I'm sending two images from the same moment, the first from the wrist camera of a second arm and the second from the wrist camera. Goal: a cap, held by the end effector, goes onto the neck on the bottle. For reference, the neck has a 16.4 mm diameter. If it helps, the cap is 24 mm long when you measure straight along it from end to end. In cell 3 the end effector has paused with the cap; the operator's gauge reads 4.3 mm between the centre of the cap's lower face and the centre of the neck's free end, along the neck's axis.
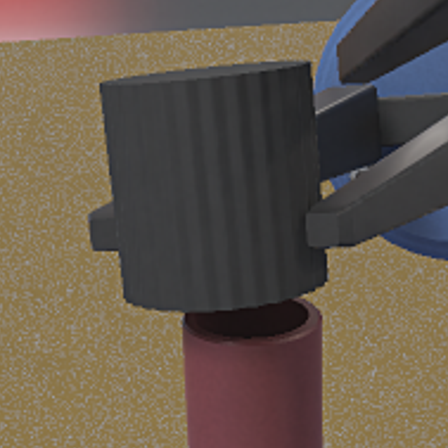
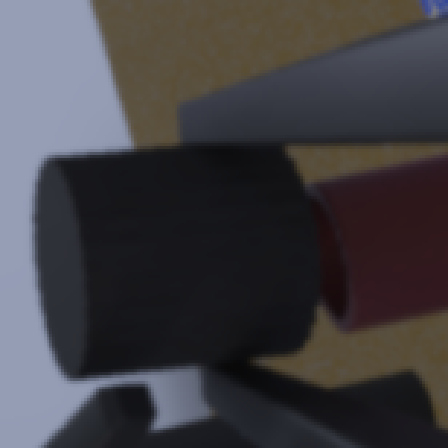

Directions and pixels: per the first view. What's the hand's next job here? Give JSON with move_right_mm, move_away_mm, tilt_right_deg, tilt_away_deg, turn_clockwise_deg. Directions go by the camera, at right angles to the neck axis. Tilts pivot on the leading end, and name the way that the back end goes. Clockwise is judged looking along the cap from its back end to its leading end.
{"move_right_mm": 2.8, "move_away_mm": 1.6, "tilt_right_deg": 3, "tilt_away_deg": -9, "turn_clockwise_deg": 0}
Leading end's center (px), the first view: [225, 286]
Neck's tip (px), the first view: [251, 315]
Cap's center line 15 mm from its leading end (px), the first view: [213, 156]
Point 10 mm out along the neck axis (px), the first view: [249, 234]
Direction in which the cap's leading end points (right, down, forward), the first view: [0.10, 0.97, 0.22]
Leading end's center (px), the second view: [275, 246]
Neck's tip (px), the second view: [325, 258]
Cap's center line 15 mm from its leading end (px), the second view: [142, 259]
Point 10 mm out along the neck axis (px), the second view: [234, 277]
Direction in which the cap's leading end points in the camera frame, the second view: [0.98, -0.08, 0.18]
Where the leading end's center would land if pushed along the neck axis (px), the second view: [314, 237]
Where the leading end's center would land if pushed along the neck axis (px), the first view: [227, 321]
